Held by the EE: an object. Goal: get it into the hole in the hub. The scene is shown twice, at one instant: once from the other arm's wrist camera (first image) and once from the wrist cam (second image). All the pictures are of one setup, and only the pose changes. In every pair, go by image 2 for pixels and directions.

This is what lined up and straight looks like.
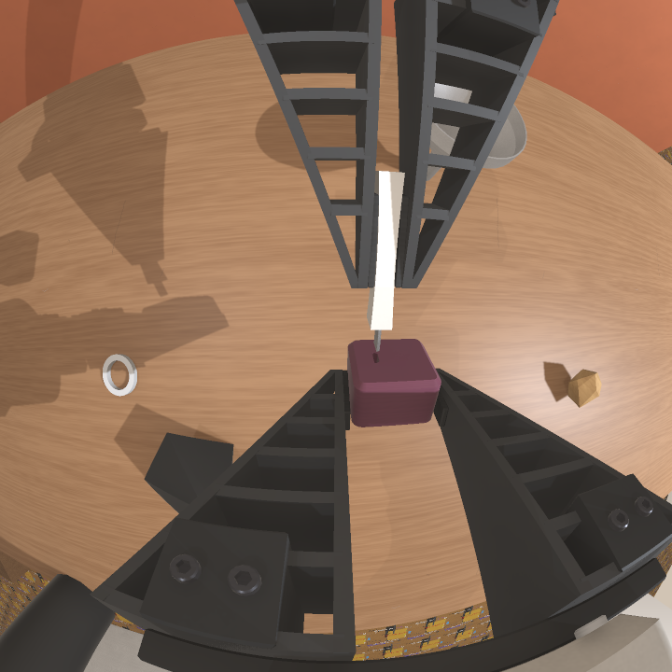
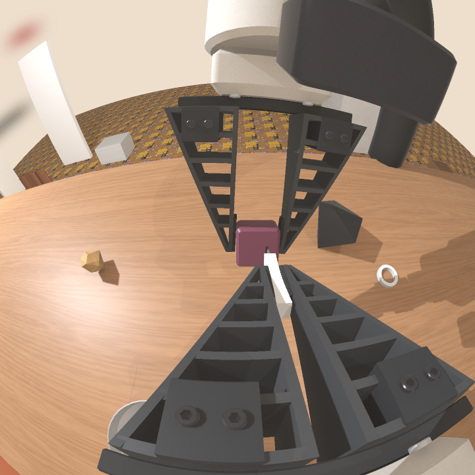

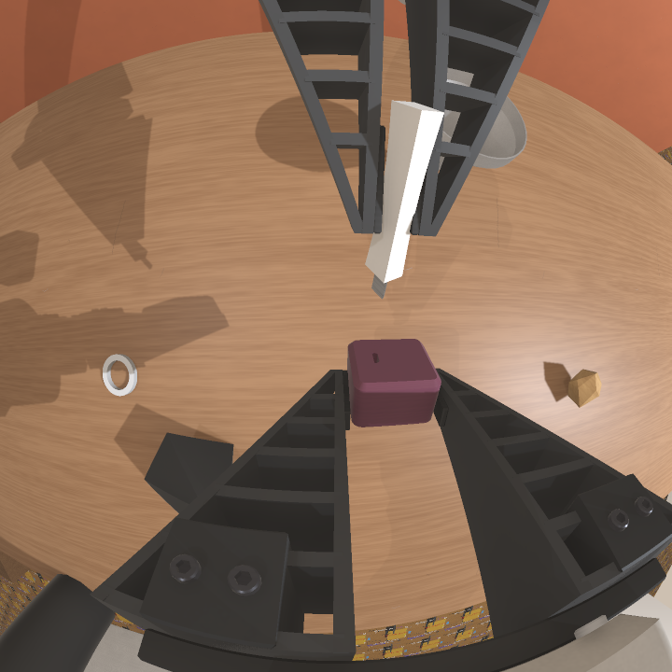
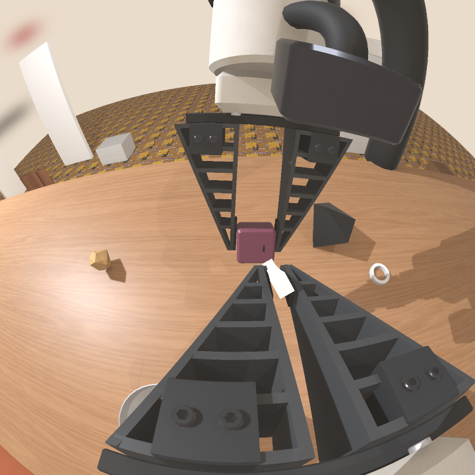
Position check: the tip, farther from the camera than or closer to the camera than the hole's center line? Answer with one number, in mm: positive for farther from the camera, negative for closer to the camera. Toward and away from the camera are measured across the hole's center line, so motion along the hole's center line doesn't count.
1.1
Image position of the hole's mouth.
(263, 248)
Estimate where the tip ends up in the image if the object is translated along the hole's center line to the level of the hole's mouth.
(264, 249)

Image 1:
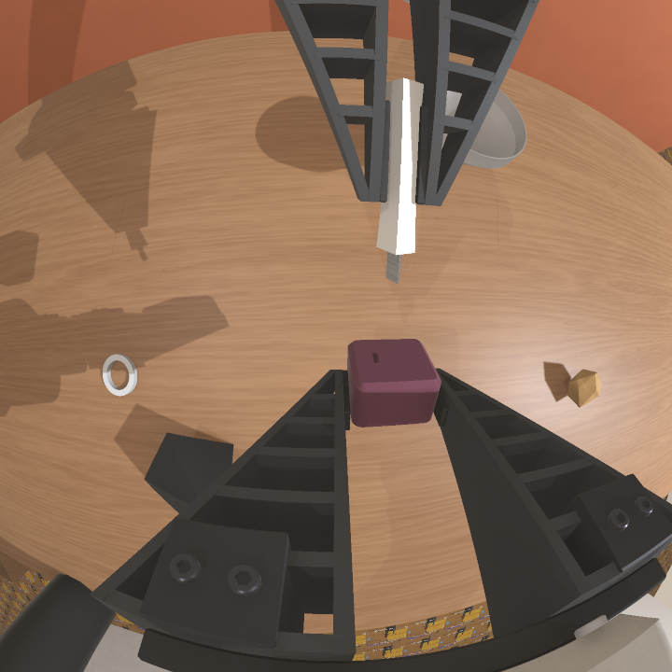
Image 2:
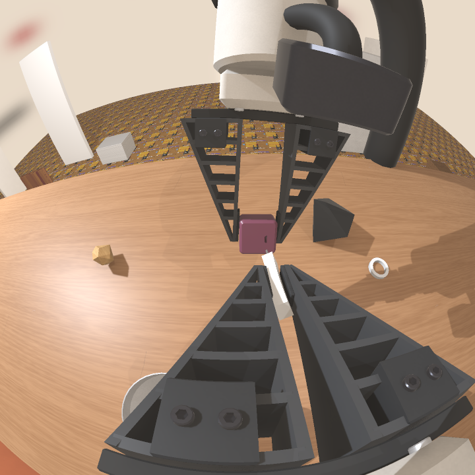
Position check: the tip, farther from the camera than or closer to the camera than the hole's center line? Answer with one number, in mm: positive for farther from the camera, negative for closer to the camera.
-3.2
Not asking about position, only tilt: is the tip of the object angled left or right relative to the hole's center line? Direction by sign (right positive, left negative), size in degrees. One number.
0
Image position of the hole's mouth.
(265, 239)
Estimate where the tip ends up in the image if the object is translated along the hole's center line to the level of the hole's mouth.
(262, 235)

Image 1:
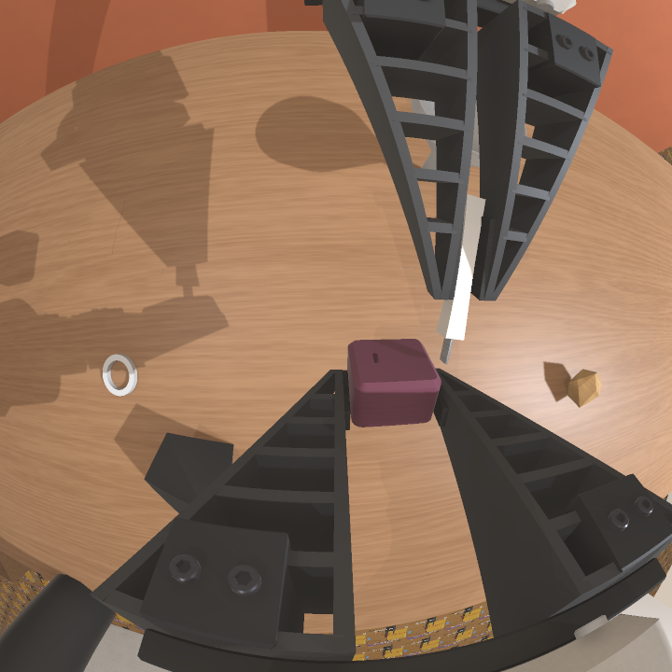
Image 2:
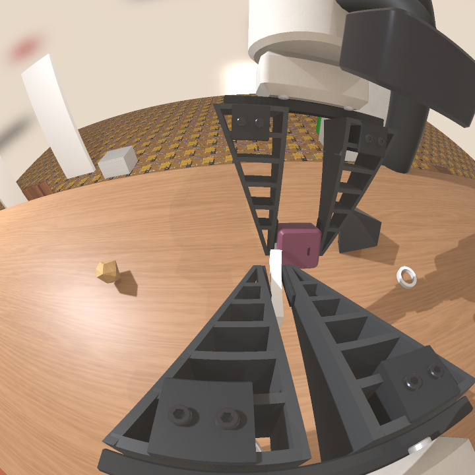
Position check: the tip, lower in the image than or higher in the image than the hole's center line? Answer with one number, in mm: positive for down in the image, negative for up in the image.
-4.1
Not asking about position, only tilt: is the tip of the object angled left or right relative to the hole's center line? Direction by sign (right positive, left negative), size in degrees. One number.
7
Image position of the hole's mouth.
(308, 251)
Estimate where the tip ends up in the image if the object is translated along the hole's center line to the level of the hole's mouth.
(275, 245)

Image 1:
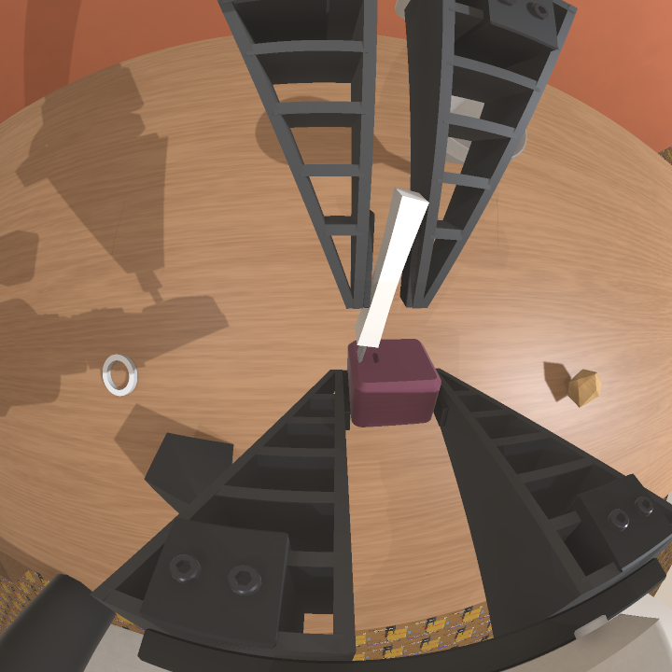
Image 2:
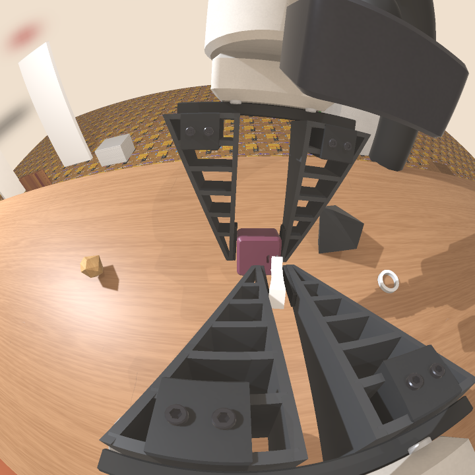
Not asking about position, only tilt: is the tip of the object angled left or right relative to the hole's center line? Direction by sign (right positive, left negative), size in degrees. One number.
6
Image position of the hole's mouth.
(267, 259)
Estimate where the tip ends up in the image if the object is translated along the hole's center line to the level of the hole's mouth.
(276, 258)

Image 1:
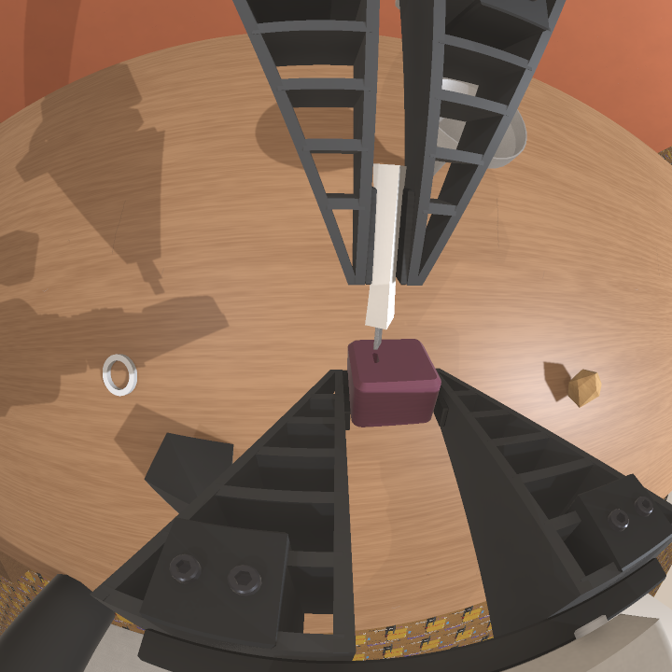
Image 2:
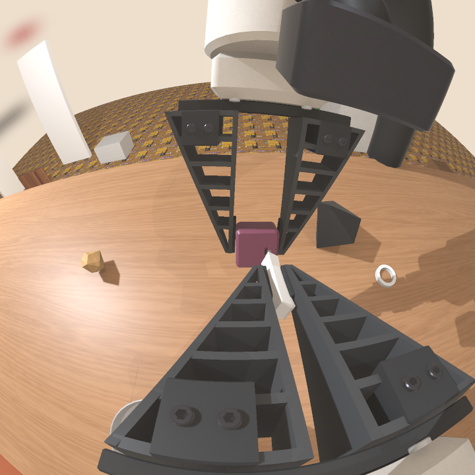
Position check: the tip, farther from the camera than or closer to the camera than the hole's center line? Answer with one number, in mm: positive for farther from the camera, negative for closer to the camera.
-1.6
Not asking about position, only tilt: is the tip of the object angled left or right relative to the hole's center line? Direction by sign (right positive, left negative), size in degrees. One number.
0
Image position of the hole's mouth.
(265, 251)
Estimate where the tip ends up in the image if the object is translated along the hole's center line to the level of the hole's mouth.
(266, 248)
